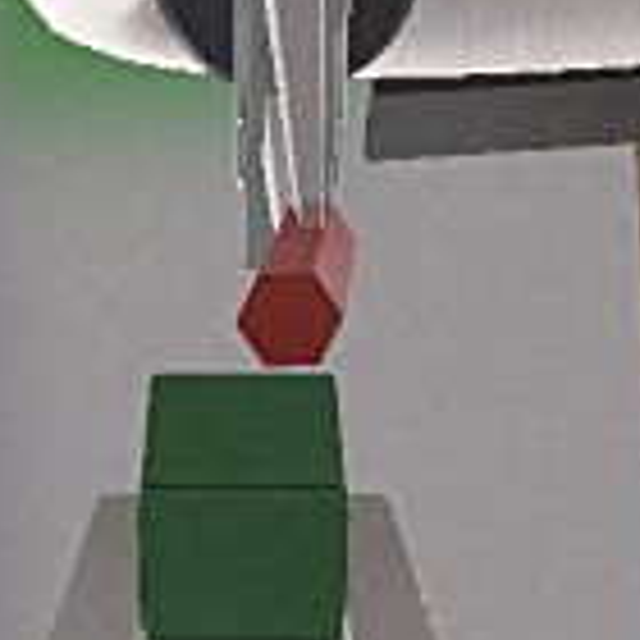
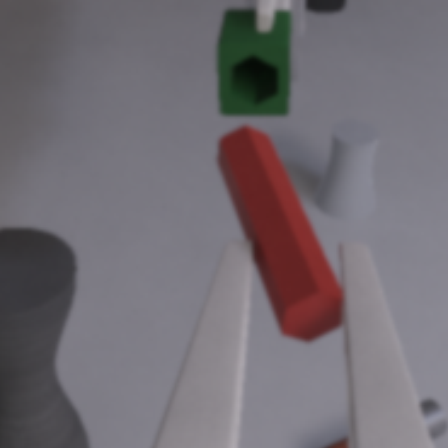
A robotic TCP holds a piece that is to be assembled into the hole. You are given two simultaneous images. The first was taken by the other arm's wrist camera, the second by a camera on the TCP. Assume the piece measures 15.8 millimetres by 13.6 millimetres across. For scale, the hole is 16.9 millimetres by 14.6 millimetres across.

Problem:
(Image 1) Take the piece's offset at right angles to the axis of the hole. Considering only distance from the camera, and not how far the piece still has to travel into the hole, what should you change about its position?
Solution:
Move it farther from the camera
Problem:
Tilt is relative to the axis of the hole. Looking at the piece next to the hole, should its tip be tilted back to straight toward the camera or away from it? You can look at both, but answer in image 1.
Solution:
Its tip should be tilted back away from the camera.
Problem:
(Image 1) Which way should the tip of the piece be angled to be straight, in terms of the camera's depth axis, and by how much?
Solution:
Away from the camera, 18°
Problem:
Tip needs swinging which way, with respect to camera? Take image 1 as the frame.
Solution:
Away from the camera.
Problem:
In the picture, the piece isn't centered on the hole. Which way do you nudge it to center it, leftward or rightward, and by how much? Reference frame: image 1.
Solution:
Leftward, 6.6 mm
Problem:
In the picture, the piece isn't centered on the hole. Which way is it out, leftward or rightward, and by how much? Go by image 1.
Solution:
Rightward, 6.6 mm
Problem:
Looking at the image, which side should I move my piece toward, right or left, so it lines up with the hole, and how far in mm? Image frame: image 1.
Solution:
Left, 6.6 mm
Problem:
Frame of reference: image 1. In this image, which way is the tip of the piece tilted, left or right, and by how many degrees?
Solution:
Left, 5 degrees
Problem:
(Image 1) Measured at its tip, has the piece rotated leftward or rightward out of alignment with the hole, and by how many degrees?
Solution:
Leftward, 5°
